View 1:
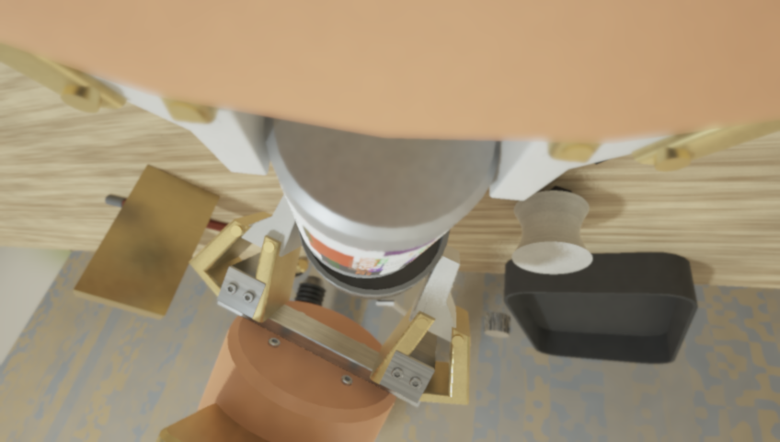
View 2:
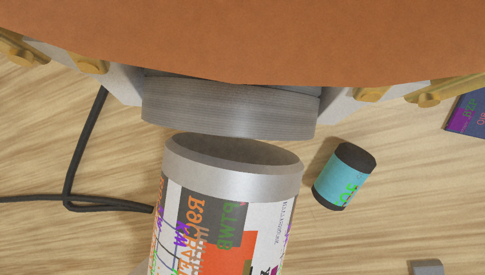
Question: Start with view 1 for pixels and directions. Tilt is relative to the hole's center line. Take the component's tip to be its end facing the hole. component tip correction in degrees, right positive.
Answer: 4

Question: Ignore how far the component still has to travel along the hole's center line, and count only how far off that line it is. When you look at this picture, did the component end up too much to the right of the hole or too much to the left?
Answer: left
